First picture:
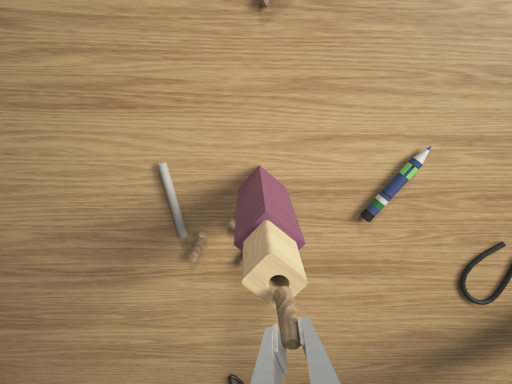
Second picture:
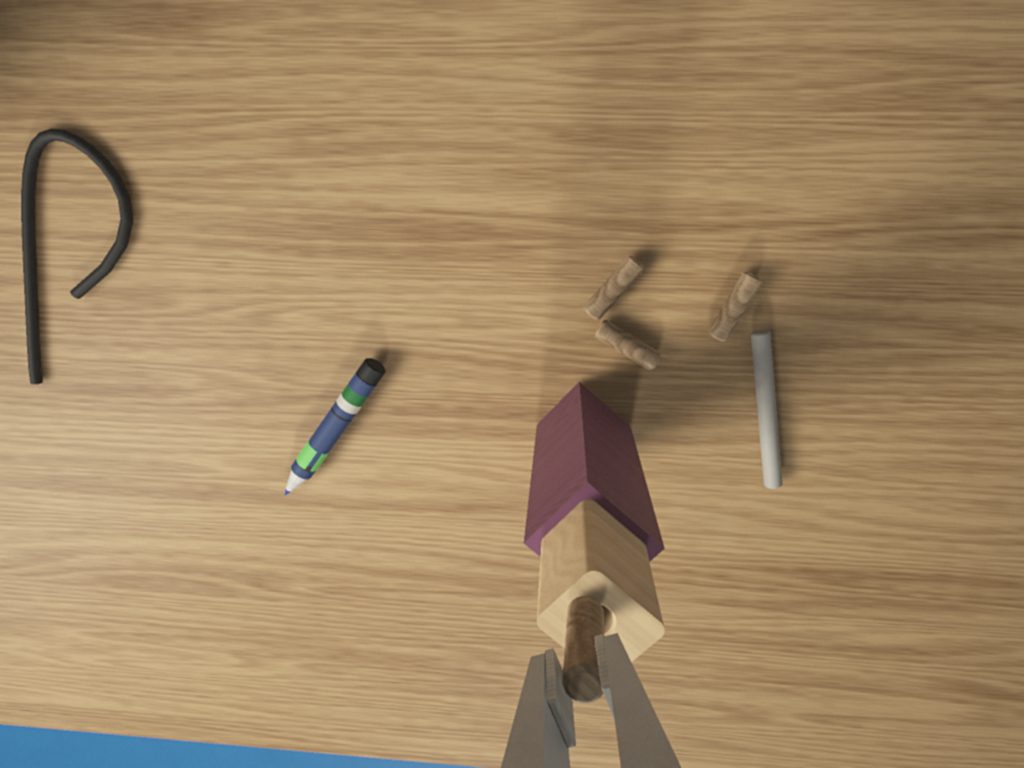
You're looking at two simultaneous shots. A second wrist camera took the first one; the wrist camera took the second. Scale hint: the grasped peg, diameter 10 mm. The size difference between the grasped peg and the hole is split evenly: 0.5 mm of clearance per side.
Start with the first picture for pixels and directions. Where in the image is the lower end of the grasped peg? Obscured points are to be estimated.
(282, 291)
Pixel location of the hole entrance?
(278, 284)
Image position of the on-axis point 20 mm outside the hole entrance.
(281, 309)
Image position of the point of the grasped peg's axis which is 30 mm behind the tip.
(292, 338)
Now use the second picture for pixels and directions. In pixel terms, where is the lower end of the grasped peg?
(585, 609)
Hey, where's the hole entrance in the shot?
(593, 621)
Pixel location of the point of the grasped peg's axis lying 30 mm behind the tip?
(584, 677)
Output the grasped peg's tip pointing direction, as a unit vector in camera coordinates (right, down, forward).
[0.13, -0.18, 0.98]
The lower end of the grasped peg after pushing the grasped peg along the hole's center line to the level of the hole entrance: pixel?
(585, 608)
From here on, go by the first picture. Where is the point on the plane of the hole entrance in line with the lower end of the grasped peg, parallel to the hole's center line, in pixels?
(282, 290)
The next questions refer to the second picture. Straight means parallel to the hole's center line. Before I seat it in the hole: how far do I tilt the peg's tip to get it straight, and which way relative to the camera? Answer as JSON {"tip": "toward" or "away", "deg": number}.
{"tip": "toward", "deg": 7}
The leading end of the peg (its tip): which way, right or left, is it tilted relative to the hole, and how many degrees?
Right, 2°
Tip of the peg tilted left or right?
Right
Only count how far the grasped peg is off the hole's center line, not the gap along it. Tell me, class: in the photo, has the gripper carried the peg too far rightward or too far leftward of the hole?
It has carried it too far leftward.
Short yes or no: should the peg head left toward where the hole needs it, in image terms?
No
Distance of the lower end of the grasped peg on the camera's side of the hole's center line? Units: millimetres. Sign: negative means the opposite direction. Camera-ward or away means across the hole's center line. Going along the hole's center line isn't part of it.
+4
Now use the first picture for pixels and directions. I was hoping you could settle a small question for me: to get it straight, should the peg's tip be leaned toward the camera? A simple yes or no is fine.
No
